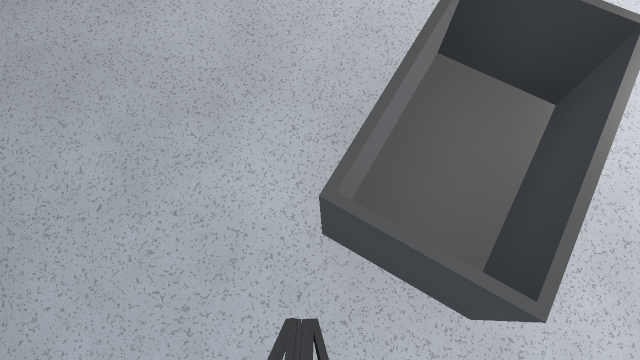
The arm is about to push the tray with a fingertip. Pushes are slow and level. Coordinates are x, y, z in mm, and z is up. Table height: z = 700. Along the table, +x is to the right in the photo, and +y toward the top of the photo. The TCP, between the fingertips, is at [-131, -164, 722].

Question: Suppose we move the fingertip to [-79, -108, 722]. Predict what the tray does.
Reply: It slides along with almost no turn.

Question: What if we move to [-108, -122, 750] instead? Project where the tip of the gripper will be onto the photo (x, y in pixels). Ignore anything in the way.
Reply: [366, 192]
